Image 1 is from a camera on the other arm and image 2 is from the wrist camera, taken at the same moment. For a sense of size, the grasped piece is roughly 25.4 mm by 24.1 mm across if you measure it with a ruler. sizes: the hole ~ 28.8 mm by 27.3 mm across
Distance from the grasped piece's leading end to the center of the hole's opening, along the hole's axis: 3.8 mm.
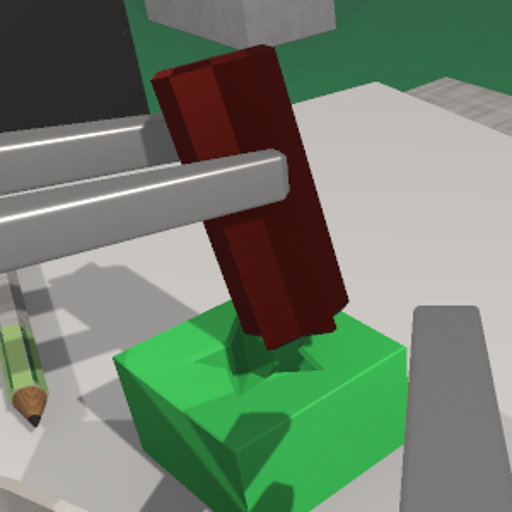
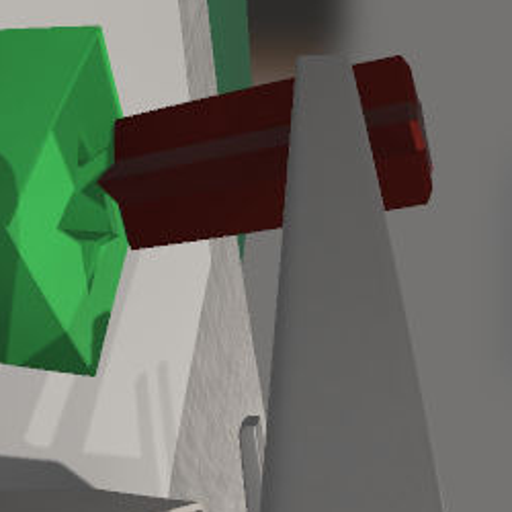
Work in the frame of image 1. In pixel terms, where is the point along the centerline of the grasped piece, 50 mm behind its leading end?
(224, 99)
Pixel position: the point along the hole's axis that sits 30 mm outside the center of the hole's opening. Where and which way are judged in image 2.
(253, 211)
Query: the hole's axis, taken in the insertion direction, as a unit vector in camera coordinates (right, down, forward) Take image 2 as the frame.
[-1.00, -0.03, 0.03]
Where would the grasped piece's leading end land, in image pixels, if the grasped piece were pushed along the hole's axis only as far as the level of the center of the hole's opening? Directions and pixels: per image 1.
(301, 341)
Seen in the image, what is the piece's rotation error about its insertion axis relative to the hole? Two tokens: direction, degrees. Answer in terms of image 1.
clockwise 15
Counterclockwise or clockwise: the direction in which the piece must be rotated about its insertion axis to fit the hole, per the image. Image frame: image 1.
counterclockwise
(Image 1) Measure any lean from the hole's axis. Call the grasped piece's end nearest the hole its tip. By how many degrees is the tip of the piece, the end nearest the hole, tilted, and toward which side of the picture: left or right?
10° to the right
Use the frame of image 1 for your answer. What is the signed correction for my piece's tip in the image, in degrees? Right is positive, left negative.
-10°
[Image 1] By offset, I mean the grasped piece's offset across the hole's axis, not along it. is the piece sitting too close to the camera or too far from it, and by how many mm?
too far from the camera, 1 mm
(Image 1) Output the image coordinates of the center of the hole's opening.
(260, 350)
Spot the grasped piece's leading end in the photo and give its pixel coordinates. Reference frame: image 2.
(128, 186)
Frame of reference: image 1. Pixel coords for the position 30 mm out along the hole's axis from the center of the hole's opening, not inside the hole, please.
(239, 231)
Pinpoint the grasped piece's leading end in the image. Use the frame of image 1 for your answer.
(300, 328)
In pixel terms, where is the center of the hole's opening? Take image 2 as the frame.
(93, 204)
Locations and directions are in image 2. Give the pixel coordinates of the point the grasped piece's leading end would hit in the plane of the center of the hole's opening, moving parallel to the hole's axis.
(110, 185)
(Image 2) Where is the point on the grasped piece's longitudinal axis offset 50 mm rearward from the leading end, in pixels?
(379, 137)
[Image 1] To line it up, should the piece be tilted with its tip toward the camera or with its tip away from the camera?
Tilt it 14° with its tip away from the camera.
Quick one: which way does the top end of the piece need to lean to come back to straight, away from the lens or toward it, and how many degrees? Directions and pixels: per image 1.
Toward the lens, 14°
